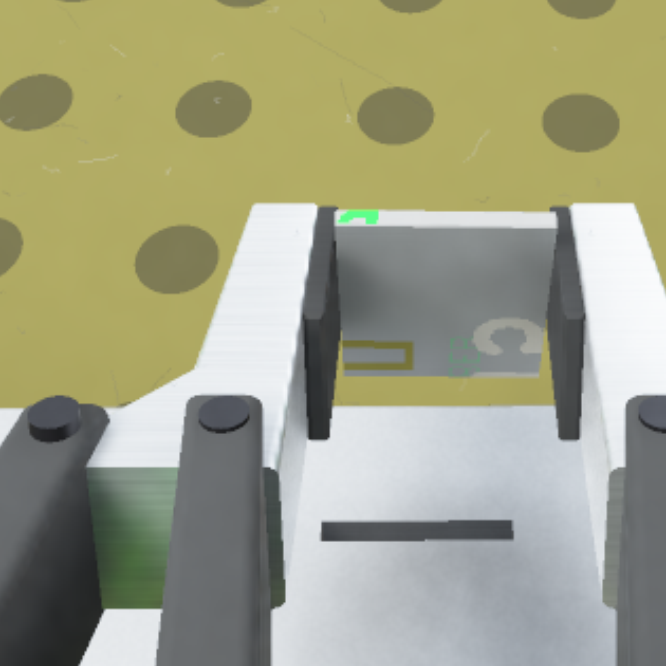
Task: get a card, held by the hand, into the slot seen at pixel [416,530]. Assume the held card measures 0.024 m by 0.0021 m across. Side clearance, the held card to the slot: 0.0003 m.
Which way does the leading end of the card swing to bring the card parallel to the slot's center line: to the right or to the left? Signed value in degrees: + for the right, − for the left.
+2
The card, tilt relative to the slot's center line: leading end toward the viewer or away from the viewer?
Away
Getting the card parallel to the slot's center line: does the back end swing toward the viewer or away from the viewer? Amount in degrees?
Away, 2°
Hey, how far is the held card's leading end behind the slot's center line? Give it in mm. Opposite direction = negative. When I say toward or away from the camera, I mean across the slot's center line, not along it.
+10.8
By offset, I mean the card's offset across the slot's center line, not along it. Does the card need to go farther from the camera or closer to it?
Closer to the camera, by 10.8 mm.
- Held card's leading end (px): (441, 369)
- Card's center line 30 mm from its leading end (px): (445, 228)
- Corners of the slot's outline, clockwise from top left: (321, 521), (512, 520), (513, 540), (320, 541)
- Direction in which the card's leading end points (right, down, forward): [-0.02, 0.70, 0.71]
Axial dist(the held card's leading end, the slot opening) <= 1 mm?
No
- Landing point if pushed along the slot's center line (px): (444, 450)
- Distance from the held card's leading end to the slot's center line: 11.6 mm
